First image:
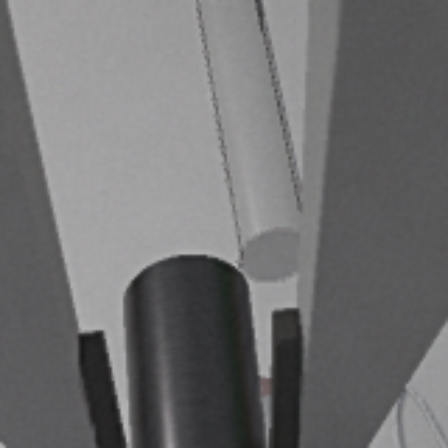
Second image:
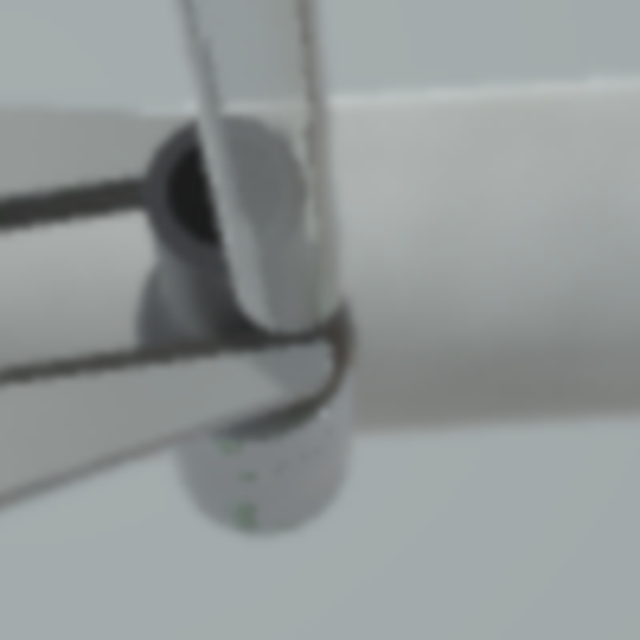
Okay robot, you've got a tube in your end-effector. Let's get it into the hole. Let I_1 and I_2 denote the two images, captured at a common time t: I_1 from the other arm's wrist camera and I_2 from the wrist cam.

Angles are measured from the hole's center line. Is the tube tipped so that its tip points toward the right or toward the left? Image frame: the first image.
Its tip points toward the right.
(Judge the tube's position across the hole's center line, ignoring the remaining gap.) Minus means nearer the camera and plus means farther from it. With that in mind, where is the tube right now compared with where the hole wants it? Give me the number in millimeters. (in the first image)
+5.3 mm
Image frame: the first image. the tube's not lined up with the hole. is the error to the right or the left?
to the right
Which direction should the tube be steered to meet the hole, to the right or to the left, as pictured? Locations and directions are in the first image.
It should be steered to the left.
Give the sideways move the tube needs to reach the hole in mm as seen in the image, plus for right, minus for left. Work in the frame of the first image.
-11.5 mm
